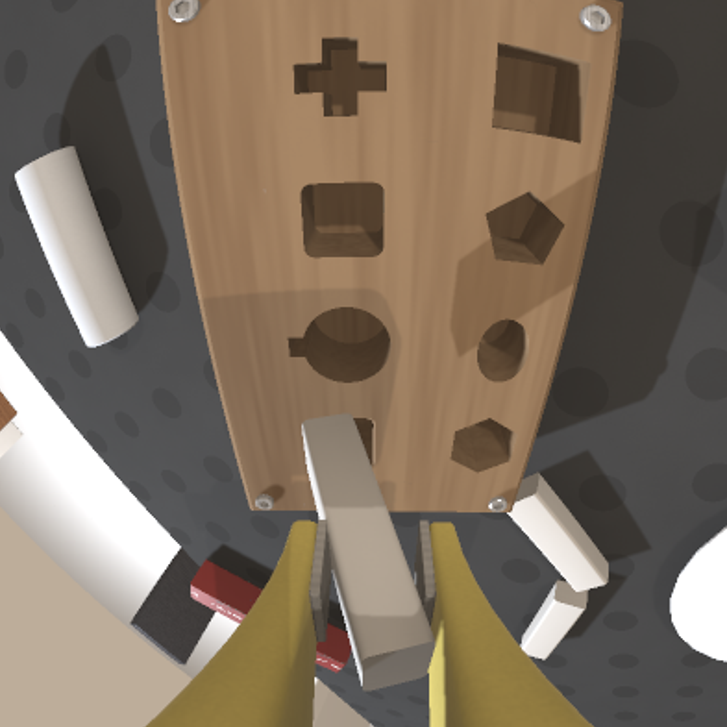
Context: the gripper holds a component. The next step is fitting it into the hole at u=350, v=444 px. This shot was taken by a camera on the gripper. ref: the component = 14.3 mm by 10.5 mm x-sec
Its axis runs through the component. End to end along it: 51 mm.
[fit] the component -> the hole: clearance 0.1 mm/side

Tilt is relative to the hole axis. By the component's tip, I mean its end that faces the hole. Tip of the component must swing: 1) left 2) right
2
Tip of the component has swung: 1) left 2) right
1
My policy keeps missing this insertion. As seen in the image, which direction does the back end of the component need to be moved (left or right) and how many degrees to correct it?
Left, 15 degrees
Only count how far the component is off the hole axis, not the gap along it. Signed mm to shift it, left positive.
-4.7 mm
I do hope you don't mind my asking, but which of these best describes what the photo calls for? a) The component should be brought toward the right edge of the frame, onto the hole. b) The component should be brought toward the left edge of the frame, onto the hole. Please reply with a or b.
a
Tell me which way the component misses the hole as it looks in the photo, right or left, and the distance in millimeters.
Left, 4.7 millimeters
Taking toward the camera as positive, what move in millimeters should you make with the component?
-8.0 mm
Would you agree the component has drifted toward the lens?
Yes
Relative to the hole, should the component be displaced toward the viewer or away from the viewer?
Away from the viewer
